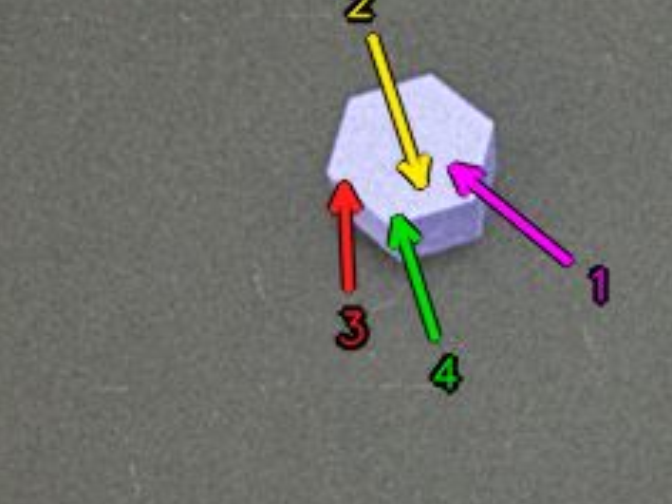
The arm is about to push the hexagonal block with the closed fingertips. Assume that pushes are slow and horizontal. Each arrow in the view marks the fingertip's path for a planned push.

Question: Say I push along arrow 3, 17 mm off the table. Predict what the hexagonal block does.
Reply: It slides, and turns clockwise by about 15° (seen from above).
